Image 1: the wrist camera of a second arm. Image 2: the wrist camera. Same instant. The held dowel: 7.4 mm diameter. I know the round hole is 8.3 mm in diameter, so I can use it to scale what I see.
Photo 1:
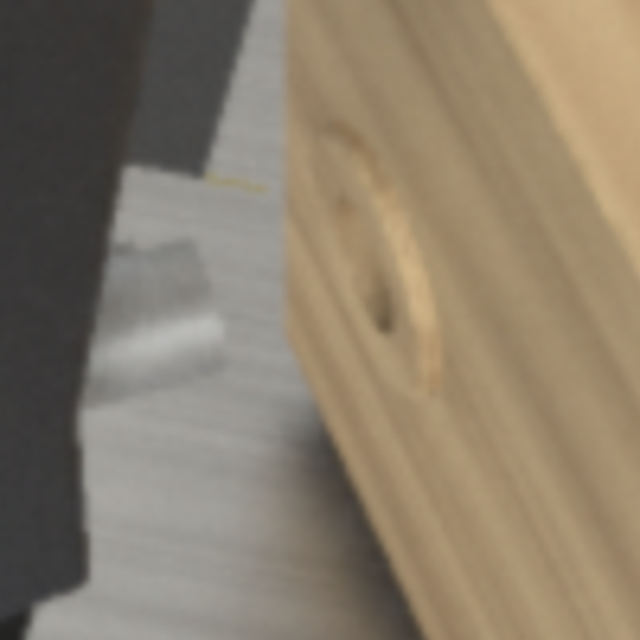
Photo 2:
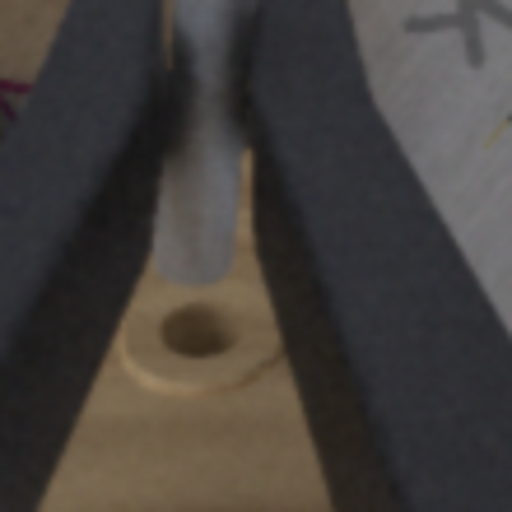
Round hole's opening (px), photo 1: (363, 265)
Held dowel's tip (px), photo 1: (207, 304)
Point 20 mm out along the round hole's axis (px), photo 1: (19, 385)
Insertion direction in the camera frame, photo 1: [0.92, -0.33, 0.23]
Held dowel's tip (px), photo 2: (193, 261)
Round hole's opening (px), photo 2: (203, 328)
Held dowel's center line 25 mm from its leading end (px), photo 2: (214, 18)
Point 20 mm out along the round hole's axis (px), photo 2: (201, 142)
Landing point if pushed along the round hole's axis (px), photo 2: (194, 348)
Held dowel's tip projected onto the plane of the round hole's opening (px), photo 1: (370, 248)
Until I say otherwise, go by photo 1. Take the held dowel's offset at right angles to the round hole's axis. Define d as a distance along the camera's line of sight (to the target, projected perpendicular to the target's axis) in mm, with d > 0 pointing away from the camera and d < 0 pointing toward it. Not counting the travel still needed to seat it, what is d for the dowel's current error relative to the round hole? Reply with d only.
-3
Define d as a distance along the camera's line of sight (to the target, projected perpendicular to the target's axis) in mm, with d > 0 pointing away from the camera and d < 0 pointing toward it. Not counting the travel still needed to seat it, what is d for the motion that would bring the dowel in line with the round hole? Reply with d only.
3
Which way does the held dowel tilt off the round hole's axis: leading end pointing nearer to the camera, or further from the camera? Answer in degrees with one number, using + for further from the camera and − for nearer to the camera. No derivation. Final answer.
-3
